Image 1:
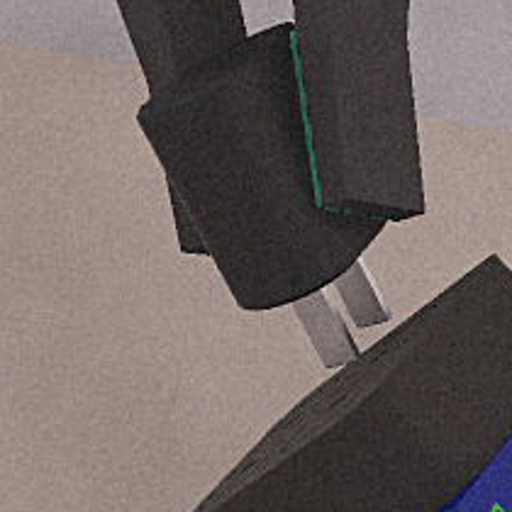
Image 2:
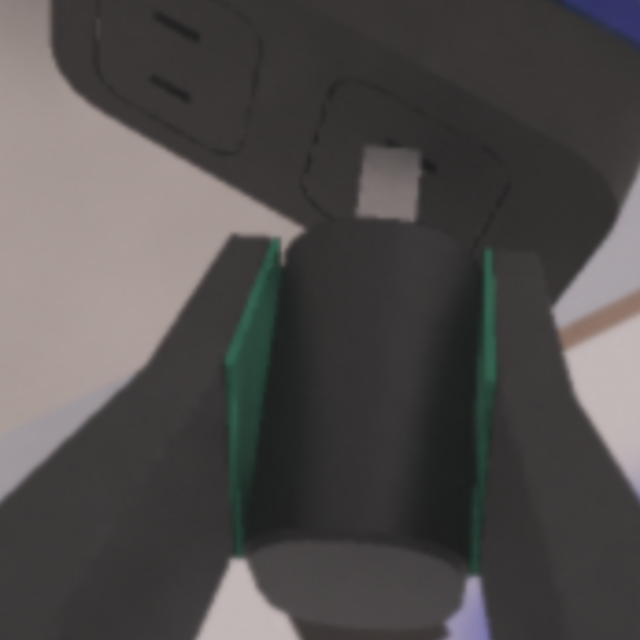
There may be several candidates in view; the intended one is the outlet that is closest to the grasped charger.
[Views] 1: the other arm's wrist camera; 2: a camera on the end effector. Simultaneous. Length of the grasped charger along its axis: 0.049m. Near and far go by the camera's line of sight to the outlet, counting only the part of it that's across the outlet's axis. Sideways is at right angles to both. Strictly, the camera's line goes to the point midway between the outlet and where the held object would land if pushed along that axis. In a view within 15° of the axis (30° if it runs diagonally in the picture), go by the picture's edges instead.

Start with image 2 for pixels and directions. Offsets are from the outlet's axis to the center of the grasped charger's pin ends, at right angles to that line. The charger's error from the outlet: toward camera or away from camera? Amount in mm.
Toward camera, 5.1 mm.

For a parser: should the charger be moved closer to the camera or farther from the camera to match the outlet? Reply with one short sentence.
It should be moved farther from the camera.

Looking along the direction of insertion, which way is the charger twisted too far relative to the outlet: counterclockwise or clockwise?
counterclockwise

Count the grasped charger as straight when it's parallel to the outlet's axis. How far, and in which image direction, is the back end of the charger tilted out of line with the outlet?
21° to the right

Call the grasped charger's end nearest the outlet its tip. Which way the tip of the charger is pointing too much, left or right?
It points too much to the left.
